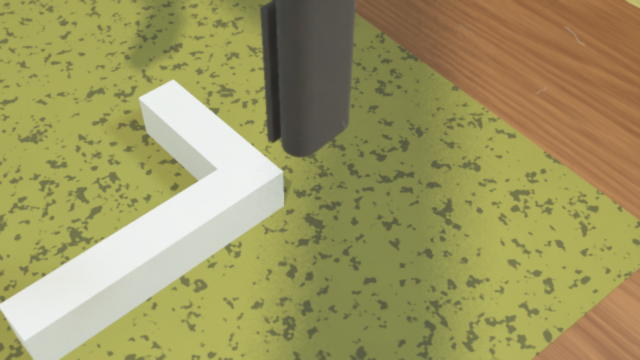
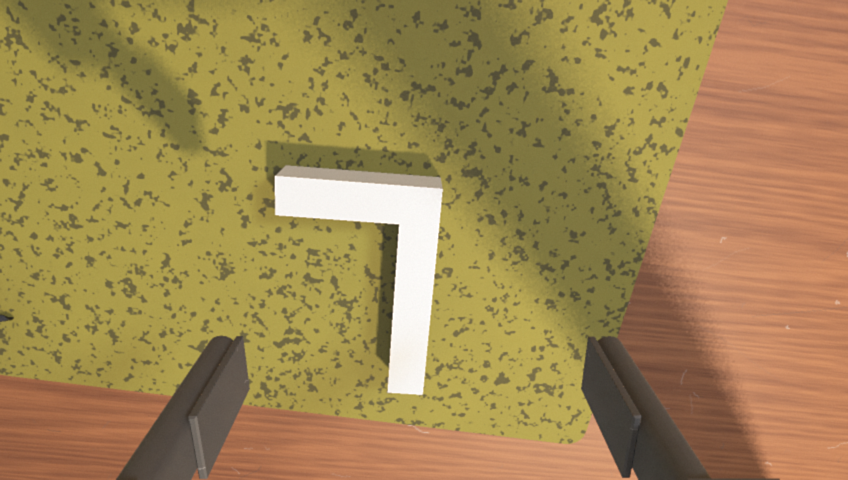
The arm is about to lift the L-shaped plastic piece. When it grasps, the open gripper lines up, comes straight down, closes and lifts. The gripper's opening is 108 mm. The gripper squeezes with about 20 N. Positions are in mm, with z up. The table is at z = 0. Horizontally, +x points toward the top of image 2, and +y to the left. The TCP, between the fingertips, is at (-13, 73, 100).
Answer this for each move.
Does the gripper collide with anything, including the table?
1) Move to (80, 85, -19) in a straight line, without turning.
Yes.
